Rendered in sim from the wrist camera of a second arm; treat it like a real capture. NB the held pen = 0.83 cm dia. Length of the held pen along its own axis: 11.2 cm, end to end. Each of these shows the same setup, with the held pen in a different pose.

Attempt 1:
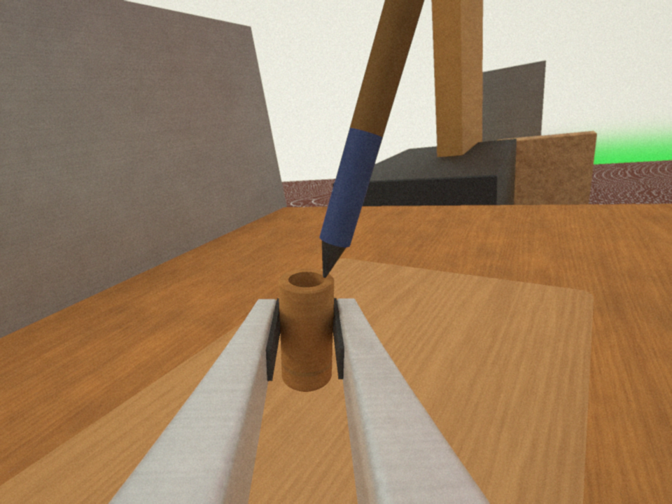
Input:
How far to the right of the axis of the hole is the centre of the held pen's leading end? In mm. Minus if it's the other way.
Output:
4.7
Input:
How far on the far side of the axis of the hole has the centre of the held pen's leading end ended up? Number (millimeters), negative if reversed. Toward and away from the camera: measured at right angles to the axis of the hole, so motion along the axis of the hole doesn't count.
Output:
0.6
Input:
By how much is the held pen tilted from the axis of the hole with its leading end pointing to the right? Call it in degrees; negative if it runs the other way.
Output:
-14.5
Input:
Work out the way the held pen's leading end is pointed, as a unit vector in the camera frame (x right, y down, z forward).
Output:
[-0.27, 0.93, 0.26]

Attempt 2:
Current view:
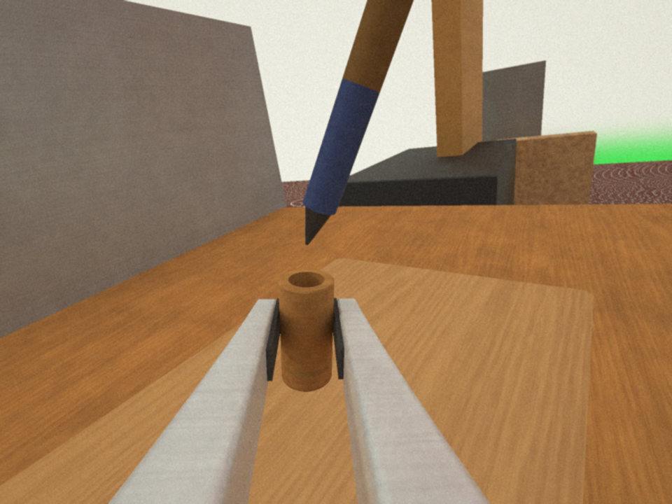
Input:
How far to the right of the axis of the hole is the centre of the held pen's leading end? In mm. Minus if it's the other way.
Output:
0.1
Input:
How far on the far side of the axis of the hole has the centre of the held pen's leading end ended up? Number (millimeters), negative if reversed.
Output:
-1.4
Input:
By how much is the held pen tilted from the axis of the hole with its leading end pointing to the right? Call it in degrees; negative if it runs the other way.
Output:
-17.3
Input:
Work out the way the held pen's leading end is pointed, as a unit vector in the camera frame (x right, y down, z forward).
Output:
[-0.33, 0.85, 0.40]

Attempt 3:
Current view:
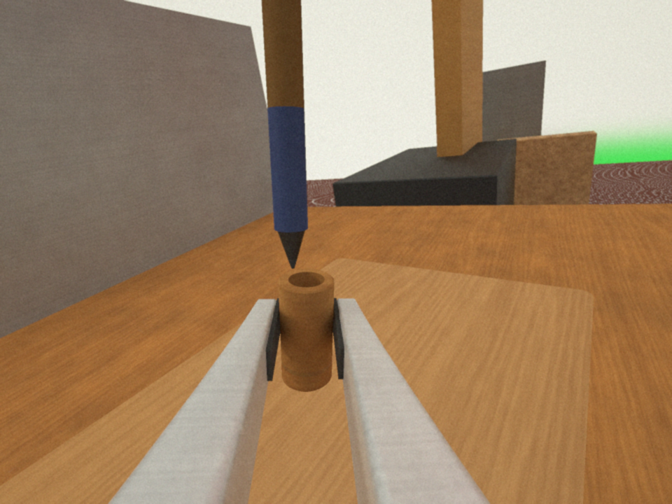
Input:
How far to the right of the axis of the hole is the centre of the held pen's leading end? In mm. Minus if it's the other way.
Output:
-3.5
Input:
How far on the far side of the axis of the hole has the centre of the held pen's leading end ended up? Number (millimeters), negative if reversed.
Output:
-1.6
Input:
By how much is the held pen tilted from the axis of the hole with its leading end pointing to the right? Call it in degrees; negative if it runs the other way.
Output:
1.4
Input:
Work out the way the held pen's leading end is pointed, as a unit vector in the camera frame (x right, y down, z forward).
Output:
[0.01, 0.96, 0.27]

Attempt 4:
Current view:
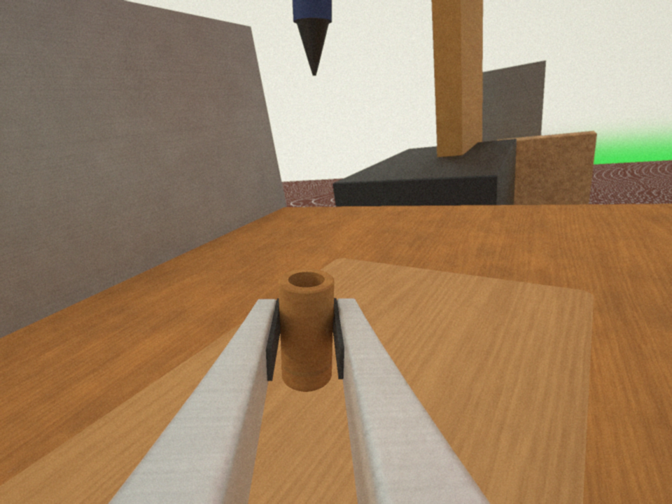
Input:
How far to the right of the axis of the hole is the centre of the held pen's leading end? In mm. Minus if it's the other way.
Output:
1.9
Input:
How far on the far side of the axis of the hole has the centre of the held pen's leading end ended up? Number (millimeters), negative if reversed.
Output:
3.8
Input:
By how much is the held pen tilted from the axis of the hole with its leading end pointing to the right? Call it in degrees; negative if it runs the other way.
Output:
2.2
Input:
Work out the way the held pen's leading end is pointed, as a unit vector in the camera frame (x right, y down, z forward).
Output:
[0.01, 0.91, 0.41]

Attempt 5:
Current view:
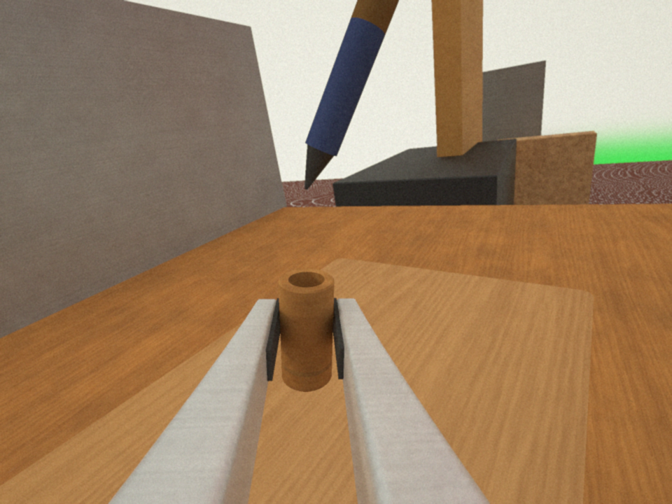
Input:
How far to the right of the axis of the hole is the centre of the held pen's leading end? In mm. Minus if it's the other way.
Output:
-0.1
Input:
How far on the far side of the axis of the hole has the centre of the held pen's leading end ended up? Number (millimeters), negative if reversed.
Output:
3.6
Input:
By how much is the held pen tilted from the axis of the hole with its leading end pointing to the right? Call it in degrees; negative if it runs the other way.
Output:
-21.1
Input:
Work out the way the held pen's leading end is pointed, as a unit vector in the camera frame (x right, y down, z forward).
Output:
[-0.38, 0.88, 0.29]

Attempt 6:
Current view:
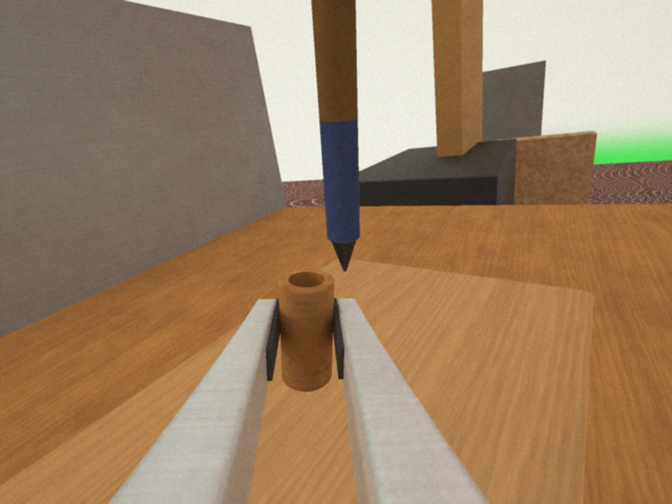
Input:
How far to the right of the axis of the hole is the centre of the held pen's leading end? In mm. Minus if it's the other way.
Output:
10.2
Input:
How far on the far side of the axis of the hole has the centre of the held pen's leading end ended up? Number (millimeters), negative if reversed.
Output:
0.7
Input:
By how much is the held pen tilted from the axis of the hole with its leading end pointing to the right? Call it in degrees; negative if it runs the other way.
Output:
4.4
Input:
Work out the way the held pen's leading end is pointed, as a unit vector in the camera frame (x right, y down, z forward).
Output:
[0.05, 0.88, 0.47]
